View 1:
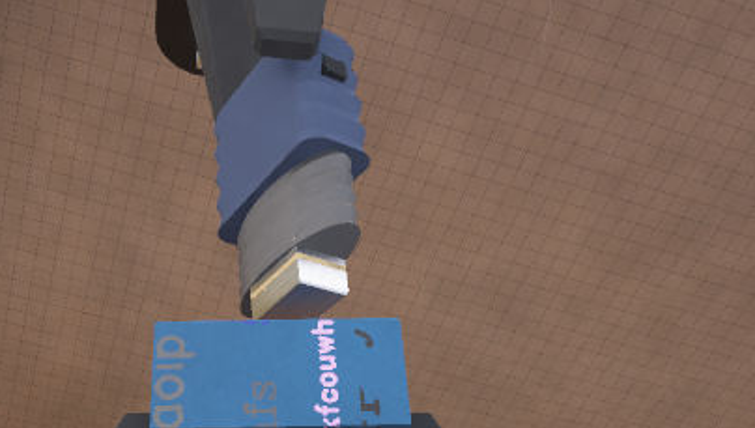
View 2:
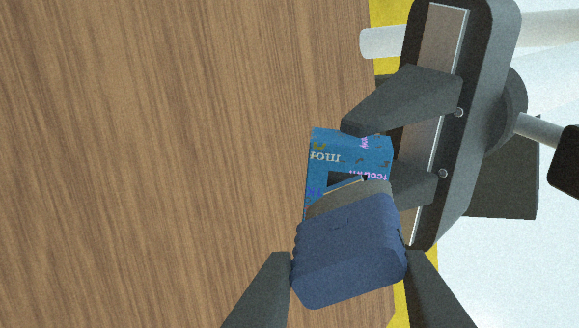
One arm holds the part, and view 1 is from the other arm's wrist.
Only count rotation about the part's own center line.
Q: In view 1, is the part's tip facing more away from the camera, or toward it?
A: toward
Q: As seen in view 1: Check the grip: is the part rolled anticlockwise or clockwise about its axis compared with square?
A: clockwise
